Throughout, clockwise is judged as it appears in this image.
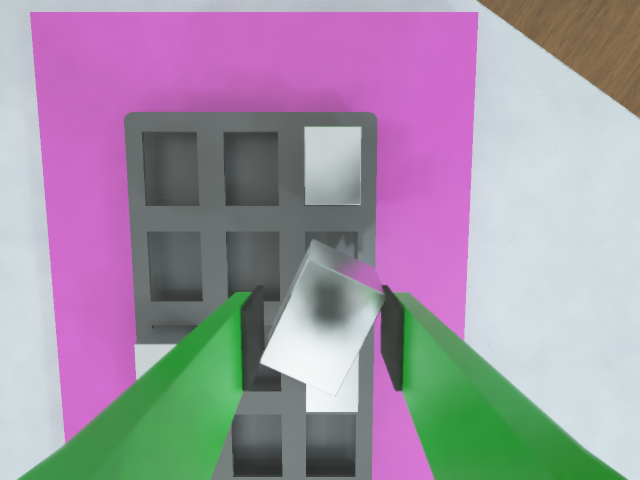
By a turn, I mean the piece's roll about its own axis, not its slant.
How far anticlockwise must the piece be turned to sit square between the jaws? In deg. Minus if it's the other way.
25
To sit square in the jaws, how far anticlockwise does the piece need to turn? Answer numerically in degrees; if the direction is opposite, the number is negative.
25
